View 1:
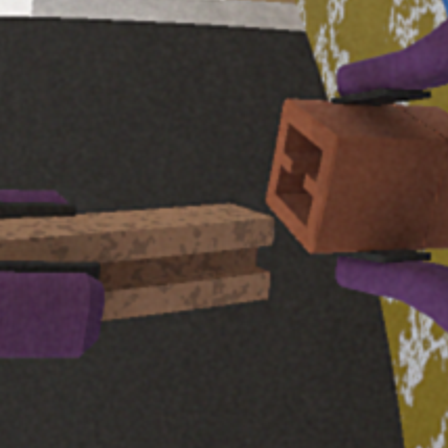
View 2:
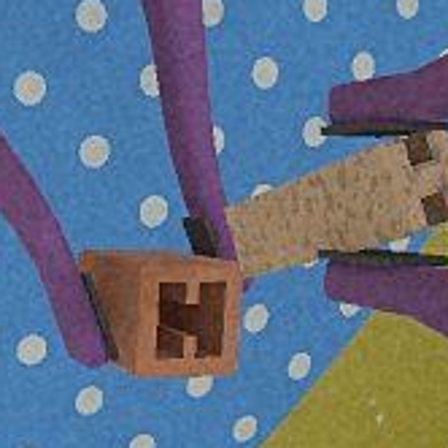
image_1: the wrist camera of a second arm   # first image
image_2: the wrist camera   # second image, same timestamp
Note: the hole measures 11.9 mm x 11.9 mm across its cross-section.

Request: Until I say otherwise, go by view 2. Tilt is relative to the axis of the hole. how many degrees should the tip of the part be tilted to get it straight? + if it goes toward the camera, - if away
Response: +2.9°
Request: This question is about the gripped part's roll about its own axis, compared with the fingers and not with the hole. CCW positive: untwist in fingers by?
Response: -15.2°
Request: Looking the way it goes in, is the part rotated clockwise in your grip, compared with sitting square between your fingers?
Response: No
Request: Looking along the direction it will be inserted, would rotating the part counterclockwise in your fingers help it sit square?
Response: No
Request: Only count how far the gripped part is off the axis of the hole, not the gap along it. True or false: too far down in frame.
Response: False
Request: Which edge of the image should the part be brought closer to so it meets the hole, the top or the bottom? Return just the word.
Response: bottom
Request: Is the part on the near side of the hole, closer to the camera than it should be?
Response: No
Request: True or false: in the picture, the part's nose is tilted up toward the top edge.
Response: False
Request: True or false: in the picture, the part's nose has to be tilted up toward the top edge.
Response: True
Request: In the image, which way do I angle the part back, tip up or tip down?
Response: Tip up
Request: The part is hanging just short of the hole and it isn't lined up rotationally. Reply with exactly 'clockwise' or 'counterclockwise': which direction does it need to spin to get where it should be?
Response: clockwise
